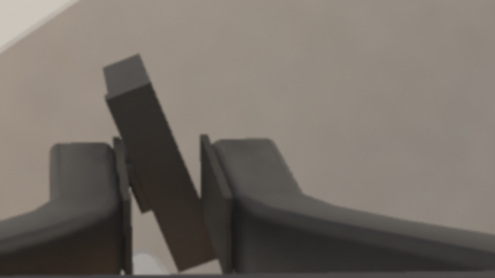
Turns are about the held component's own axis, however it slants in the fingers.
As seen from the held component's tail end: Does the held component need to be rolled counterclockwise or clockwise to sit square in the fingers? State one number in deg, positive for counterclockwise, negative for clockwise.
-21
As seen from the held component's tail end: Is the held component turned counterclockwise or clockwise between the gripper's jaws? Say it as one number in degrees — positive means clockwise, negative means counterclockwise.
-21
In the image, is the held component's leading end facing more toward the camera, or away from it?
away
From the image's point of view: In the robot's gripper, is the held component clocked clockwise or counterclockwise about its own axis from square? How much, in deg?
21° counterclockwise
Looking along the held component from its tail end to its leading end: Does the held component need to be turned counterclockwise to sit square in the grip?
no
